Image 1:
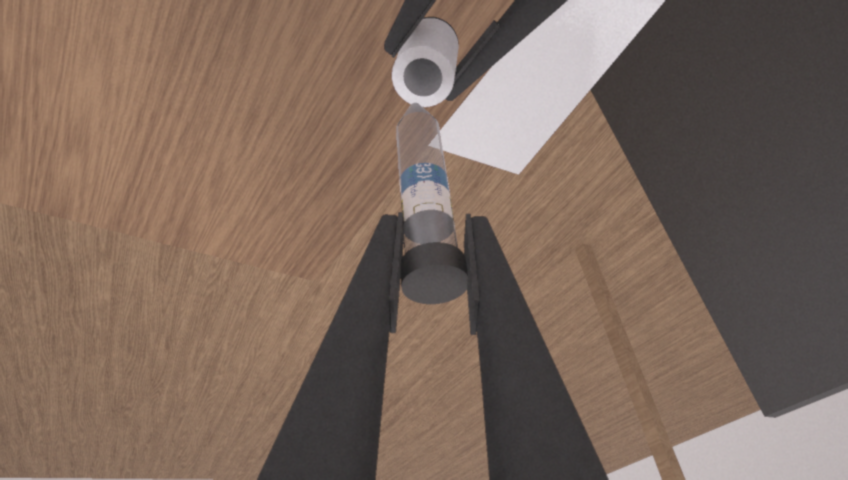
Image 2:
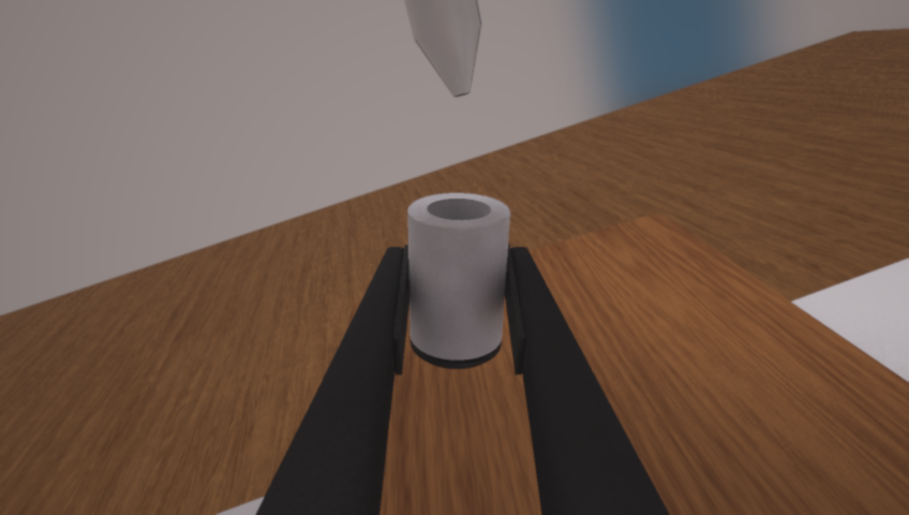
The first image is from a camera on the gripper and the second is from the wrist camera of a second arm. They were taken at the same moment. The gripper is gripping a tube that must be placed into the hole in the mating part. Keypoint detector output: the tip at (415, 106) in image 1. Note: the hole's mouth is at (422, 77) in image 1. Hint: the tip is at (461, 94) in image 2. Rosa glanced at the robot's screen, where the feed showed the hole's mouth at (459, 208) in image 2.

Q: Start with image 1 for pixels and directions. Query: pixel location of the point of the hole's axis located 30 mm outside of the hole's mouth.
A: (415, 107)
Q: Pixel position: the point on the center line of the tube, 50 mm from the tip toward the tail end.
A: (425, 194)
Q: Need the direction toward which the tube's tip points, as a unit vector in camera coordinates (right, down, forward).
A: [-0.07, -0.76, 0.64]
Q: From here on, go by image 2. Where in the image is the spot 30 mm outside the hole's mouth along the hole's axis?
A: (461, 94)
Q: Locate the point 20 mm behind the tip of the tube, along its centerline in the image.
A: (442, 9)
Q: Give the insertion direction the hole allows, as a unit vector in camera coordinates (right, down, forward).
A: [-0.02, 0.91, 0.42]
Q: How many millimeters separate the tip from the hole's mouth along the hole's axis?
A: 30 mm
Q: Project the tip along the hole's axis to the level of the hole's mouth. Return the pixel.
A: (459, 208)
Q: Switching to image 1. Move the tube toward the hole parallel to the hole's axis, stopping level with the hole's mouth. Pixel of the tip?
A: (422, 77)
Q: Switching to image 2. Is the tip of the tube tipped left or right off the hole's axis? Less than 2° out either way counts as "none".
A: right
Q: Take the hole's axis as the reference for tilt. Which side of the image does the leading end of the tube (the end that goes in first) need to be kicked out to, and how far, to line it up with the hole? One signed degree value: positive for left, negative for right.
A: 14°
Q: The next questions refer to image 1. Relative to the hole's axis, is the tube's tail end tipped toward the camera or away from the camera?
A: away
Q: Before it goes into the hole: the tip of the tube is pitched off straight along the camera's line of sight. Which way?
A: Toward the lens
